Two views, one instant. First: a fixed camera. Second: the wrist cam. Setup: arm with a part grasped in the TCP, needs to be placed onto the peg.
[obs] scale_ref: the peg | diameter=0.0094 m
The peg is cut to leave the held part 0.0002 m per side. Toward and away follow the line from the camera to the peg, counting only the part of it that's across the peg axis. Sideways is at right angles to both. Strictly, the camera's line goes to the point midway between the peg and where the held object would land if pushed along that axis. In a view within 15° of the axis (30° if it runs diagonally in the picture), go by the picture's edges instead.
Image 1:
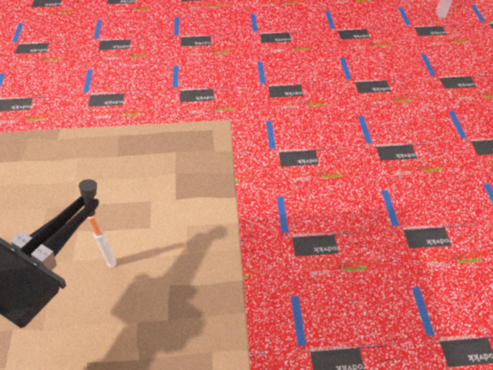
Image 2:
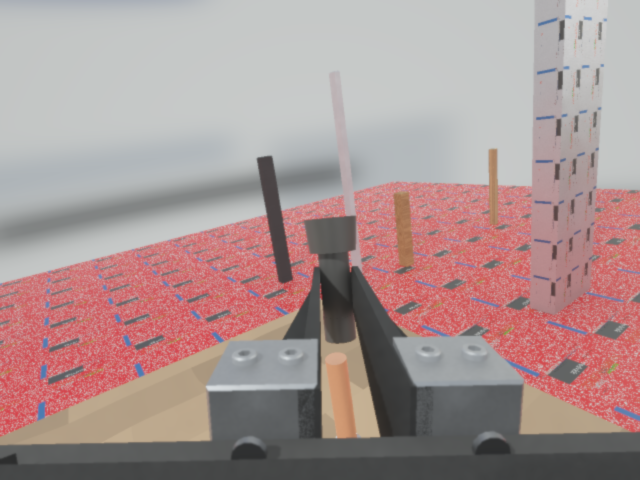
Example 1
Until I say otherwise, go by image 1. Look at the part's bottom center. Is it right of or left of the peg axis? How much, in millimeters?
Right, 1 mm
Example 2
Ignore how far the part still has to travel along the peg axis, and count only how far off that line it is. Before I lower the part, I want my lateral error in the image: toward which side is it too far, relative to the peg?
The right.
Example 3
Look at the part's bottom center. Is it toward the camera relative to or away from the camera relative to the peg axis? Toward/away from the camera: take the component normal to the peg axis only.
Toward
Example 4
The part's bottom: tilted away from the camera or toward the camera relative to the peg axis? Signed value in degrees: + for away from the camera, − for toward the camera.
-5
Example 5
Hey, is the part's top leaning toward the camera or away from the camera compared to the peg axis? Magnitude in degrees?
Away, 5°
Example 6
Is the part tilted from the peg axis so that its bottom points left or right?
Left
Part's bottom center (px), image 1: [90, 213]
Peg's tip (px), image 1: [90, 216]
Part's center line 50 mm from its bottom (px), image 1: [88, 186]
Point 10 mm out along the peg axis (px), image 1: [88, 212]
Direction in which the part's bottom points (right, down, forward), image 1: [-0.16, 0.74, 0.65]
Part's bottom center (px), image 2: [340, 338]
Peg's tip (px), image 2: [335, 358]
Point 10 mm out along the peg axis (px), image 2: [332, 338]
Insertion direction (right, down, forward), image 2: [0.14, 0.95, 0.27]
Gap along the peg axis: 10 mm
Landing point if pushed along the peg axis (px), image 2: [343, 358]
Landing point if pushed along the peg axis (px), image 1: [92, 217]
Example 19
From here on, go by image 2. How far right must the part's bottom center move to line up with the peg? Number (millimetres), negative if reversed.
-3
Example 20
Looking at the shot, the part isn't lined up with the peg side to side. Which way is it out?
Right
